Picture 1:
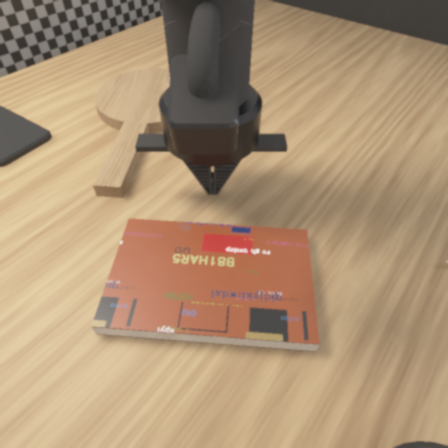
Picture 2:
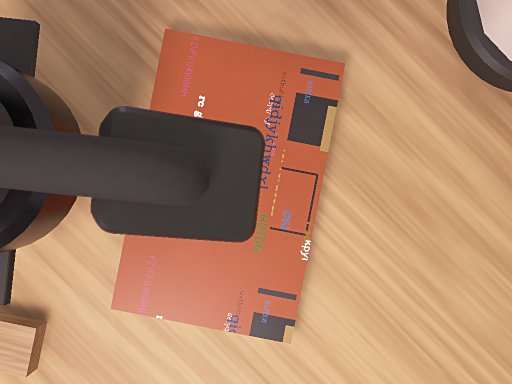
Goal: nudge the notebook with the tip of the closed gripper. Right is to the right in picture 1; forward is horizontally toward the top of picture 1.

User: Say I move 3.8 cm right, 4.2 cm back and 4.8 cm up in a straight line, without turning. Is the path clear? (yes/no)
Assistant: yes
